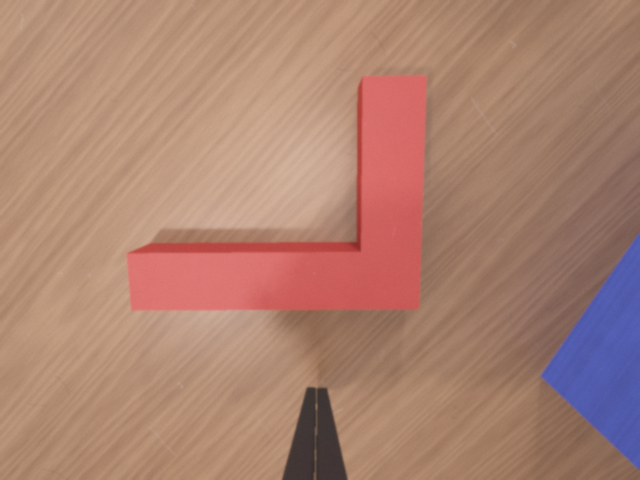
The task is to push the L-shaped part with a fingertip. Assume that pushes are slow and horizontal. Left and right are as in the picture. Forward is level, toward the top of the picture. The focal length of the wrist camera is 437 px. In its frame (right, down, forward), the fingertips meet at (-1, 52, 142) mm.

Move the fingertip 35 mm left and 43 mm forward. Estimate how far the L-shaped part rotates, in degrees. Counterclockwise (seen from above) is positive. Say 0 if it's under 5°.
-17
